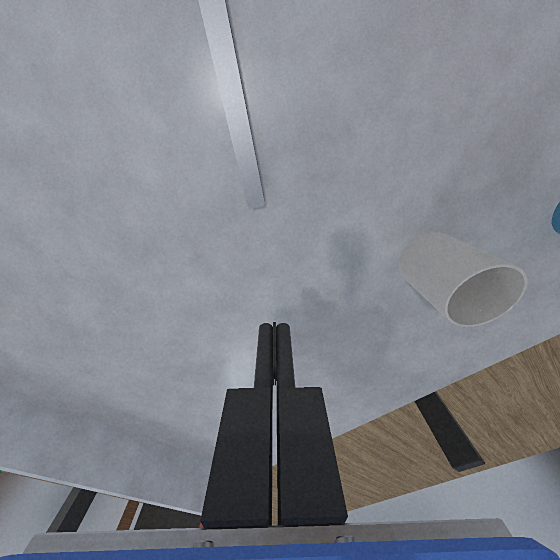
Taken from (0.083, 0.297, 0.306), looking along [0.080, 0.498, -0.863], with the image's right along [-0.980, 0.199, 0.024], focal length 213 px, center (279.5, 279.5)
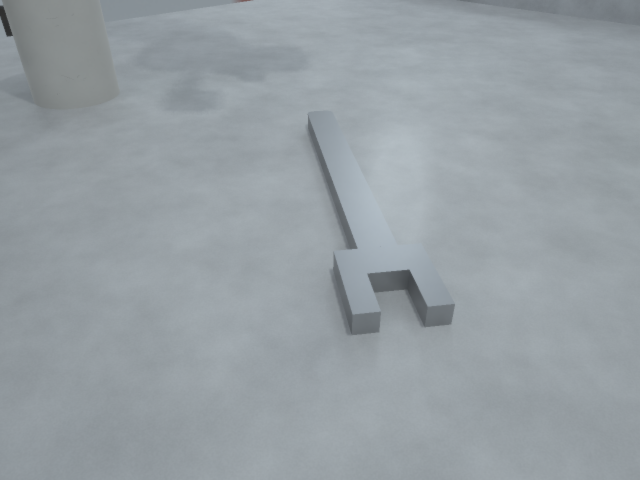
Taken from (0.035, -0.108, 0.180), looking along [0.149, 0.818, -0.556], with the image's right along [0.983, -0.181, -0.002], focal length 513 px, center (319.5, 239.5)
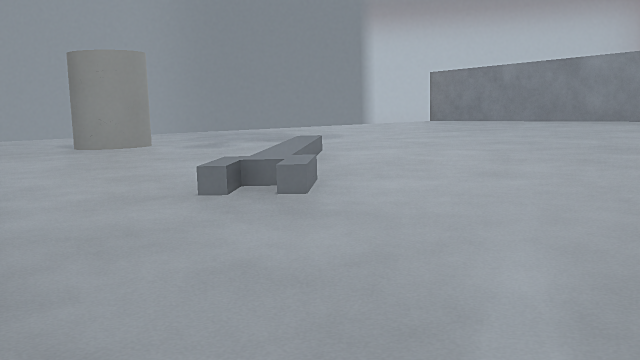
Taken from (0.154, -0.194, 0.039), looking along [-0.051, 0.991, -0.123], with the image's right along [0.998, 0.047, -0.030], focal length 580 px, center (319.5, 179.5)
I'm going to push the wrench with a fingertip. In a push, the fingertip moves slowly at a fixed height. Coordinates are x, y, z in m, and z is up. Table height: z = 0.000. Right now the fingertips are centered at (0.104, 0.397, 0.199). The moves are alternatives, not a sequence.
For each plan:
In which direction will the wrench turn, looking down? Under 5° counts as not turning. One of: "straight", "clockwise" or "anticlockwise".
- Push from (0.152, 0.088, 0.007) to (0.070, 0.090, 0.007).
clockwise
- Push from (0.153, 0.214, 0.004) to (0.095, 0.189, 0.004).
straight
